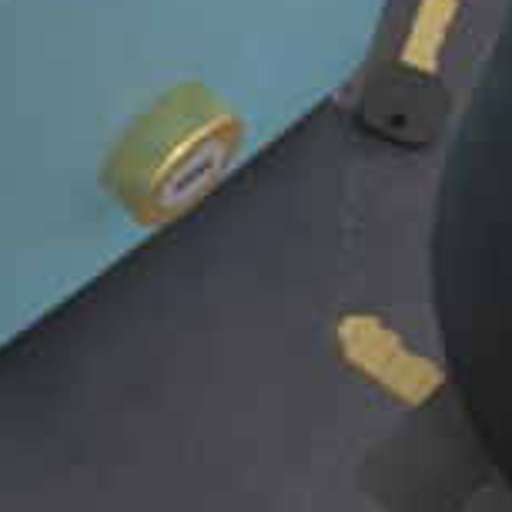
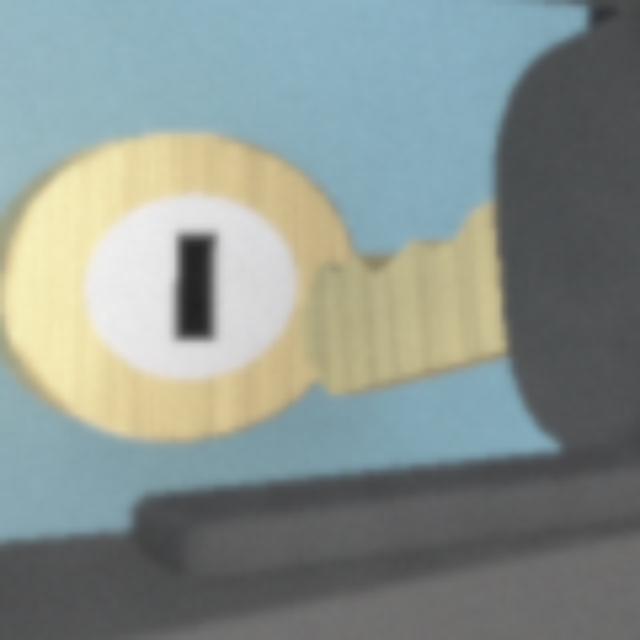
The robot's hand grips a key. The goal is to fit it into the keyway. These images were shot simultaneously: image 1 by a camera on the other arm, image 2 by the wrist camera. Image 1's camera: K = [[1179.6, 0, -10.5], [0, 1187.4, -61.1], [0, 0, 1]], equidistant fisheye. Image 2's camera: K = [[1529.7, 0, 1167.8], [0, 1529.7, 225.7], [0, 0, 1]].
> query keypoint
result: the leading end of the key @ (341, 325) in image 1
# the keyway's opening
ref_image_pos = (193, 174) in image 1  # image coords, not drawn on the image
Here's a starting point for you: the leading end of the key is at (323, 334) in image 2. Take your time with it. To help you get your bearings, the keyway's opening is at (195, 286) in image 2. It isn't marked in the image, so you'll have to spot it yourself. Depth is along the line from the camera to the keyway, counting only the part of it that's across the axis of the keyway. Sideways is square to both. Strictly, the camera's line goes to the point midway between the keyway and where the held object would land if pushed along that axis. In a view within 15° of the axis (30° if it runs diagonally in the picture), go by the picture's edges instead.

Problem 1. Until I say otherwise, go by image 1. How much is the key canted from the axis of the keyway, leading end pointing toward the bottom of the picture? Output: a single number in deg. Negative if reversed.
7
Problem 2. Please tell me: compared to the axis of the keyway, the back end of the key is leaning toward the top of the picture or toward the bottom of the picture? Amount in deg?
Up, 7 degrees
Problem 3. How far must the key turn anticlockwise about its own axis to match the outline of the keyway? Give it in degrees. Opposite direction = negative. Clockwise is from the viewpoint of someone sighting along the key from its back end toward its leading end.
-1
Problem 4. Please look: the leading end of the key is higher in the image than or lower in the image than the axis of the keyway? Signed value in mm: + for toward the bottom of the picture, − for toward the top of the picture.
0.8
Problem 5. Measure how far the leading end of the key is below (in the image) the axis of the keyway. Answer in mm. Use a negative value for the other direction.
0.8
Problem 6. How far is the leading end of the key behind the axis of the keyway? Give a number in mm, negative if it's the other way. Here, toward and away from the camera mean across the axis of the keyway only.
-2.5
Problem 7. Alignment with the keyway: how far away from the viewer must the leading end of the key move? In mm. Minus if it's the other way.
2.5
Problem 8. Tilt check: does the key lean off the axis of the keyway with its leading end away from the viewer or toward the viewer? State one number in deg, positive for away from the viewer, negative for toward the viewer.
-9
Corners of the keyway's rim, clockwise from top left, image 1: (175, 185), (213, 155), (211, 165), (173, 193)
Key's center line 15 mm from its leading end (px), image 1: (422, 384)
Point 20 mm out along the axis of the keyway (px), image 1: (281, 259)
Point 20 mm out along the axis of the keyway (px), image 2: (281, 295)
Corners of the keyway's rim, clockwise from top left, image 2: (175, 232), (217, 232), (215, 340), (173, 342)
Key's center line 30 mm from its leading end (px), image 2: (598, 245)
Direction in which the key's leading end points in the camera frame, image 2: [-0.77, 0.18, 0.61]
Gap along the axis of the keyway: 34.2 mm
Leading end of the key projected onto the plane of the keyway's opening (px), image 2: (165, 311)
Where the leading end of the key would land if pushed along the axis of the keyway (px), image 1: (186, 175)
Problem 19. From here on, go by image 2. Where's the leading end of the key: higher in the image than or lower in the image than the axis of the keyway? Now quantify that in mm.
Lower, 1.8 mm
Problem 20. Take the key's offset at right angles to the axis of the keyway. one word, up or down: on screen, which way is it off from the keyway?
down
